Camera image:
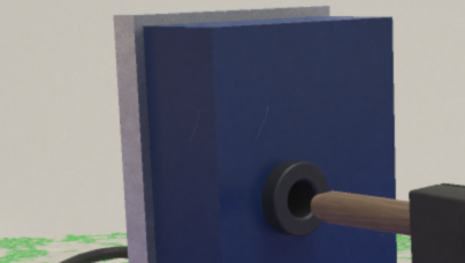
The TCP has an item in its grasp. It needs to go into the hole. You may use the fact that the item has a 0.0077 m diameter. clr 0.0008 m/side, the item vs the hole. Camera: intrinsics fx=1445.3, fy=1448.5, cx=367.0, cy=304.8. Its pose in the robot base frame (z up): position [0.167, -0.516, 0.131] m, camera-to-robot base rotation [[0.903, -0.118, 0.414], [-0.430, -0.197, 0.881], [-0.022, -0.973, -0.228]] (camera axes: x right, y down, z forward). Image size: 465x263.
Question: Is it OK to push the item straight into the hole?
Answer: Not yet. Move the item 0.8 mm up in the image and 4.3 mm farther from the camera. Then slide it straight in.
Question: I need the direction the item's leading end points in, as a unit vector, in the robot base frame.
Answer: [-0.33, 0.94, 0.00]
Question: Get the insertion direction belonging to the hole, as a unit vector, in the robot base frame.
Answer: [-0.33, 0.94, 0.00]
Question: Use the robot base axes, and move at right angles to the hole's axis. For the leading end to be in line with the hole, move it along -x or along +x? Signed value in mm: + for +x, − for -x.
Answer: 4.1
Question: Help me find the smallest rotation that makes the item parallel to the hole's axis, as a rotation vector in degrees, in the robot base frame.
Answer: [0, 0, 0]
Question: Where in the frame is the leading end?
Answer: (318, 205)
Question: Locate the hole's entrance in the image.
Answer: (303, 199)
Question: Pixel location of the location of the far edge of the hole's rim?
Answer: (316, 201)
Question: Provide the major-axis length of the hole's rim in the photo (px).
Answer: 38 px
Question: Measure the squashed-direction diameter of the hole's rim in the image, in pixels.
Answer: 28 px
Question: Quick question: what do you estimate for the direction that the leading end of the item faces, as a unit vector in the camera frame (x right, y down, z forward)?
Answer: [-0.70, -0.15, 0.70]
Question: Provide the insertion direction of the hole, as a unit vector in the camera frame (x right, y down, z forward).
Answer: [-0.70, -0.15, 0.70]
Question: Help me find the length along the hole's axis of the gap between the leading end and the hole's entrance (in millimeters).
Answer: 10.5 mm
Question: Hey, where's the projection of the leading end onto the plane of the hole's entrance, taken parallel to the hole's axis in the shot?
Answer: (289, 201)
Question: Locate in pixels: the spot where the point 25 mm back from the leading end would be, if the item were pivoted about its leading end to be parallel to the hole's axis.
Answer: (392, 216)
